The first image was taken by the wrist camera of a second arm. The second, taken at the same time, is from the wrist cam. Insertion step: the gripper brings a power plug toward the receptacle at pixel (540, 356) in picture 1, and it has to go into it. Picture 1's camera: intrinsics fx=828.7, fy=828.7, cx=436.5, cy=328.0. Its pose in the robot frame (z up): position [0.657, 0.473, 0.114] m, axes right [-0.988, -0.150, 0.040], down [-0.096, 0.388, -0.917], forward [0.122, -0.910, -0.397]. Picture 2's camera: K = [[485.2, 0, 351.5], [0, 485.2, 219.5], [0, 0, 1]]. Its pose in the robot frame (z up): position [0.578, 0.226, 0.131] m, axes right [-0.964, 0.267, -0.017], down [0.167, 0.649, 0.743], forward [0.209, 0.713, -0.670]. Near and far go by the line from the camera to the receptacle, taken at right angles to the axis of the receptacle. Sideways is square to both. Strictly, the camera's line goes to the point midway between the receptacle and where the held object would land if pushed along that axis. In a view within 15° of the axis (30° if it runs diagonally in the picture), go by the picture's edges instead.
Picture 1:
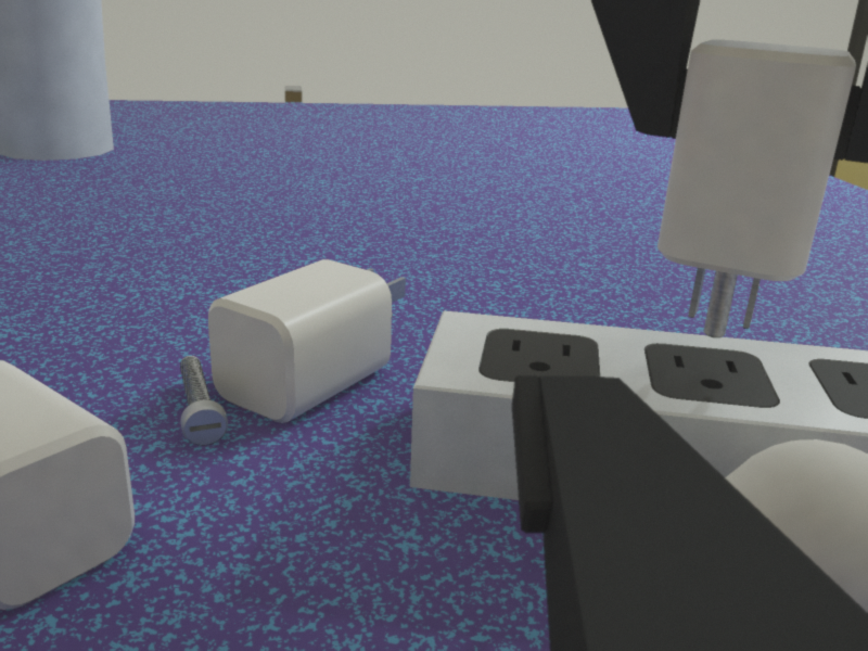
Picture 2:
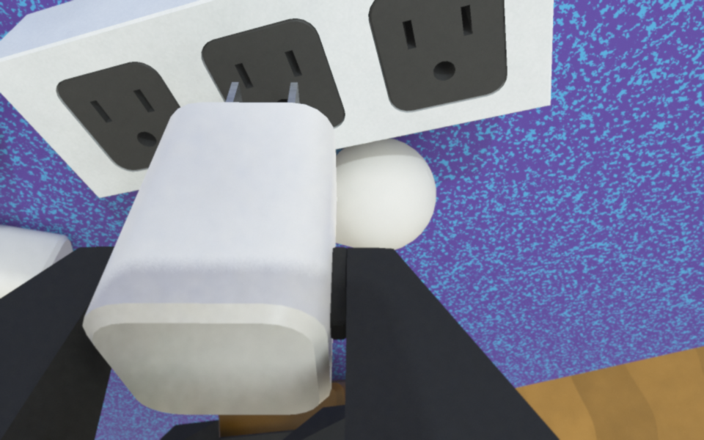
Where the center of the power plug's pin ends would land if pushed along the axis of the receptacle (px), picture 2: (275, 84)
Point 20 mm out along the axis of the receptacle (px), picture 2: (107, 173)
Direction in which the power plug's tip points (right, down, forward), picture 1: [-0.06, 0.92, 0.39]
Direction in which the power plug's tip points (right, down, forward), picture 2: [0.00, -0.73, 0.68]
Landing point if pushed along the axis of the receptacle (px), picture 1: (708, 371)
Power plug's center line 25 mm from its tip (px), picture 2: (254, 188)
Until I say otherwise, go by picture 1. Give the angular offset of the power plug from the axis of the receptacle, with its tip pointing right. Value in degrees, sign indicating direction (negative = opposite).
-1
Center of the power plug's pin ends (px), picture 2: (269, 113)
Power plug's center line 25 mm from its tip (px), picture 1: (738, 224)
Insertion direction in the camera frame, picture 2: [0.02, -0.74, 0.67]
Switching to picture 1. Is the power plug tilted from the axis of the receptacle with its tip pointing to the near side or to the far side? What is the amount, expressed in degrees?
1° to the near side
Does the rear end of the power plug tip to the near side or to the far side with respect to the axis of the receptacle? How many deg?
1° to the far side
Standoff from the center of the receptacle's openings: 11.9 mm
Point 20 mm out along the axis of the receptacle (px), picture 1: (548, 280)
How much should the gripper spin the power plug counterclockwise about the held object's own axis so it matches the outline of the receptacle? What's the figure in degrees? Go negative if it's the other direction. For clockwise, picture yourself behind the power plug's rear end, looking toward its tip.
16
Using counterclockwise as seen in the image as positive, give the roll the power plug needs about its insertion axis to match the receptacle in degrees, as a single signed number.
16
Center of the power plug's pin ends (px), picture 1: (716, 326)
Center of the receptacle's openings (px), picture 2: (134, 122)
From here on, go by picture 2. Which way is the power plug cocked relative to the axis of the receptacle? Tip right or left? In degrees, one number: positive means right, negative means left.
0
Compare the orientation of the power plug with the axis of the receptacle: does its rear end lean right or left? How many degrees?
0°
